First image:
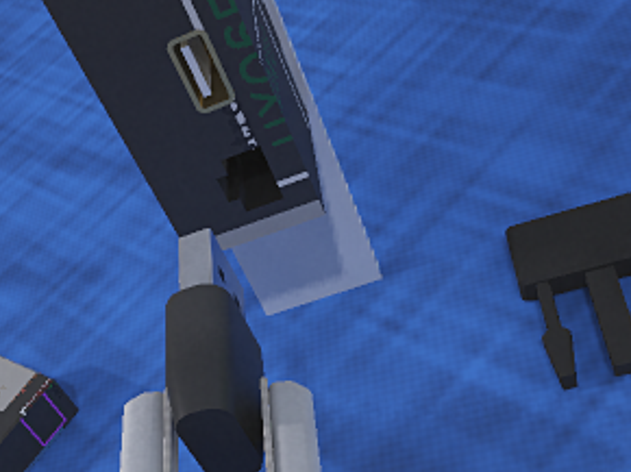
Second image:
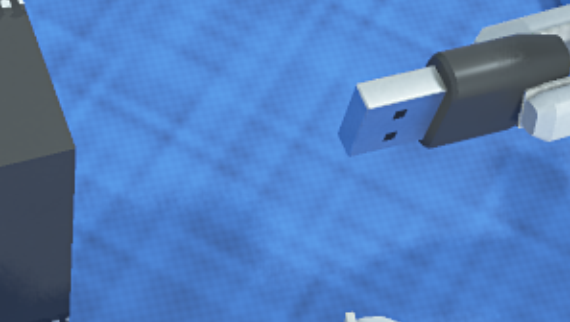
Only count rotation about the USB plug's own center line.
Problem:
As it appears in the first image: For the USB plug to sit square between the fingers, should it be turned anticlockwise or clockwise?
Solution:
clockwise
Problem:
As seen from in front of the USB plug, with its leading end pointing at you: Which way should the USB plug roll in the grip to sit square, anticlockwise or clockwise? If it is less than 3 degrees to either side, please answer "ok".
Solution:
anticlockwise
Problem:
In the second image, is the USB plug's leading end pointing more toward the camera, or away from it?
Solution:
toward
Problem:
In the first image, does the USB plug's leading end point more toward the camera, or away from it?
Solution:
away
